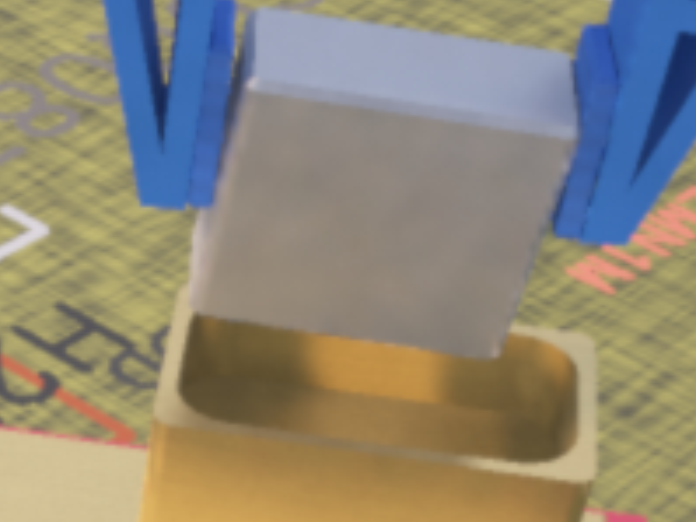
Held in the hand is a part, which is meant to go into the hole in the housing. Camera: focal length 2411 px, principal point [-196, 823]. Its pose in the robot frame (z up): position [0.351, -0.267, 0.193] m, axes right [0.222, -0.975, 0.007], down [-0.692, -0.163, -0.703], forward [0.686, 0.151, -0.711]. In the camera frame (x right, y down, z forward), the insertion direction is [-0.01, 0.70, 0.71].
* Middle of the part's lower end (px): [342, 299]
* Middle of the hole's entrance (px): [378, 377]
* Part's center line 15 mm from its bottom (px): [386, 154]
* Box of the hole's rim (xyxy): [169, 291, 578, 471]
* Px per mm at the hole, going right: 11.4
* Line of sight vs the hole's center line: 56.3 degrees
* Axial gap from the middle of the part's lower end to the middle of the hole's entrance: 6.5 mm
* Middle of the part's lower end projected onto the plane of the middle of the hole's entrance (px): [330, 361]
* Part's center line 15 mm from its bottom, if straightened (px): [372, 146]
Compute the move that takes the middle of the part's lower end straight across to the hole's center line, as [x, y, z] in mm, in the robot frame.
[-1.6, -4.4, 0.0]
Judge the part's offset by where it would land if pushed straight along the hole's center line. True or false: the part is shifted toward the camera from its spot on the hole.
False
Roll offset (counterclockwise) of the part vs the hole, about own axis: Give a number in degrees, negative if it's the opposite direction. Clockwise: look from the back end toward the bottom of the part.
4.7
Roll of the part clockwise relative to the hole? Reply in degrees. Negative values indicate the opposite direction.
-4.7
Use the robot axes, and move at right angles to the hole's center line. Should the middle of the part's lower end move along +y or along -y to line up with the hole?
-y
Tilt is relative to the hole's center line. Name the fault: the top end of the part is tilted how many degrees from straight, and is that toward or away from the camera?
3.0 degrees toward the camera
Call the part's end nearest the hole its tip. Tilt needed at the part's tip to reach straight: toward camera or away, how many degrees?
Toward, 3.0°
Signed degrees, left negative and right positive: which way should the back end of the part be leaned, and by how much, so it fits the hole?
-5.1°
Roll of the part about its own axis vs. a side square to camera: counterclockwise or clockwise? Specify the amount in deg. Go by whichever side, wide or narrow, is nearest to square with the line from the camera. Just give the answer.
10.2 degrees counterclockwise
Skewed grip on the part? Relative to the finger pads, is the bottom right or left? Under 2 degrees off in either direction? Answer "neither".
Left
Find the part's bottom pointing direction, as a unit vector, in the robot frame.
[0.06, 0.09, -0.99]
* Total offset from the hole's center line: 4.7 mm
